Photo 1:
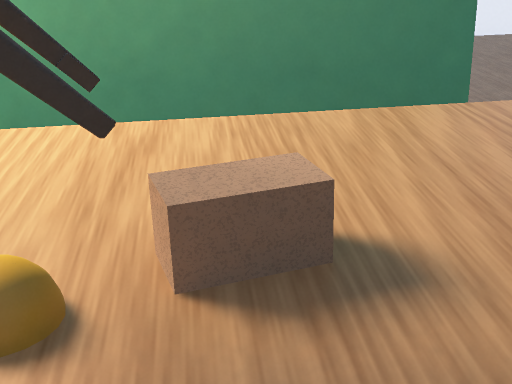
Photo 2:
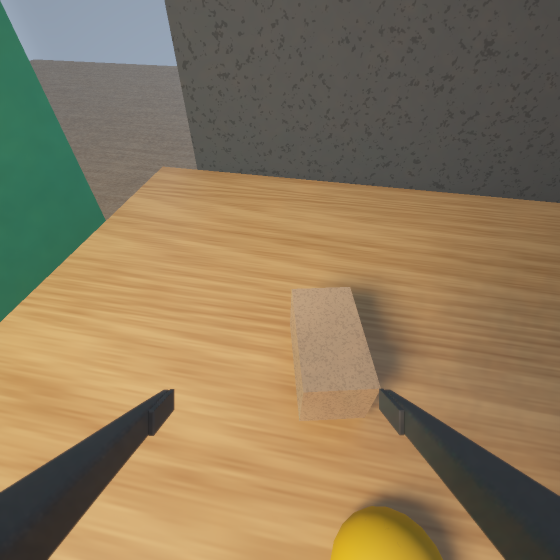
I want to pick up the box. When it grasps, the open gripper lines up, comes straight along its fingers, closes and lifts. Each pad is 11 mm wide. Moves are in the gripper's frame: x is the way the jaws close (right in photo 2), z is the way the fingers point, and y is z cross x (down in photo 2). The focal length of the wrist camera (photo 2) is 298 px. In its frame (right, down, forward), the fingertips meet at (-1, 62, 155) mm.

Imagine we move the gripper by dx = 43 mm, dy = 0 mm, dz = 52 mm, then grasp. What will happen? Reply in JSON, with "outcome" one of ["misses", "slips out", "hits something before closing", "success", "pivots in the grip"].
{"outcome": "success"}

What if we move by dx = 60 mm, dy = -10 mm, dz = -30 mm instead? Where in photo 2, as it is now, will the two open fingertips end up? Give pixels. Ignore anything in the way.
(294, 403) and (544, 402)

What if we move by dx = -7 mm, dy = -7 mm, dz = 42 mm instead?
(185, 362) and (346, 362)

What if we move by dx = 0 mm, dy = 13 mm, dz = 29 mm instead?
(191, 400) and (362, 400)

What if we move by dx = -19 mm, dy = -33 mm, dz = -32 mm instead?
(100, 349) and (358, 349)

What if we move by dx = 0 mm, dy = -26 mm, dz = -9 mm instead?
(168, 353) and (385, 353)

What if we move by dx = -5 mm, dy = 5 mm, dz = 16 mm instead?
(175, 397) and (360, 396)

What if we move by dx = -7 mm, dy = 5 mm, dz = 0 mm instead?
(161, 408) and (365, 408)
